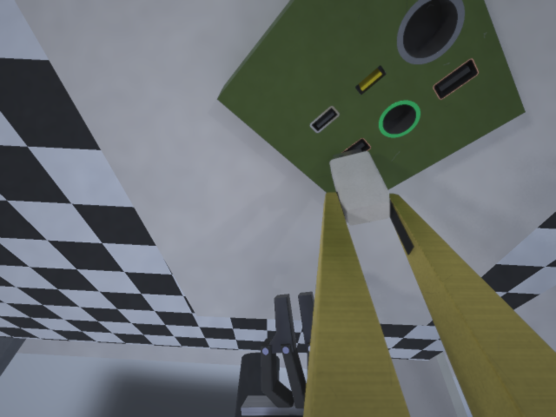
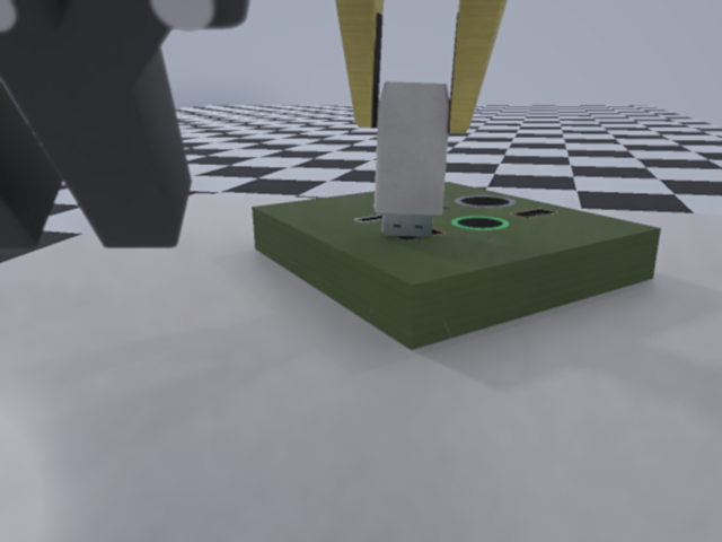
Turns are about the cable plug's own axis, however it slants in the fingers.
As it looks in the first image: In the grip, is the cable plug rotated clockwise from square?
No
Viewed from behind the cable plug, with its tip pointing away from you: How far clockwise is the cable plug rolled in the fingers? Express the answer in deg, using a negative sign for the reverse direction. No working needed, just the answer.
-18
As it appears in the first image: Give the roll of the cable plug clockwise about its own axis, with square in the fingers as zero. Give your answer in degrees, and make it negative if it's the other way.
-18
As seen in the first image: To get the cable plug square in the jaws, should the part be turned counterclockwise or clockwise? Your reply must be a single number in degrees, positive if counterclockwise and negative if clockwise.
-18
